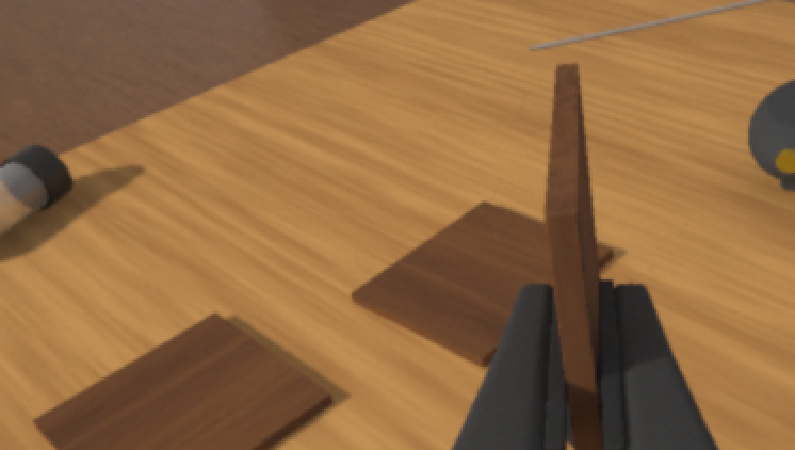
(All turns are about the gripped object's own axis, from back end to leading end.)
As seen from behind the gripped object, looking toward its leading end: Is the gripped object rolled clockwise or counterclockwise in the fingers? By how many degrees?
5° counterclockwise
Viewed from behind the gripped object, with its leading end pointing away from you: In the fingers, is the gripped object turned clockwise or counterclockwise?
counterclockwise
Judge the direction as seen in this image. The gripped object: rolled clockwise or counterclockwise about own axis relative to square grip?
counterclockwise
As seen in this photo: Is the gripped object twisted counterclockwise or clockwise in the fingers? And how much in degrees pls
5° counterclockwise
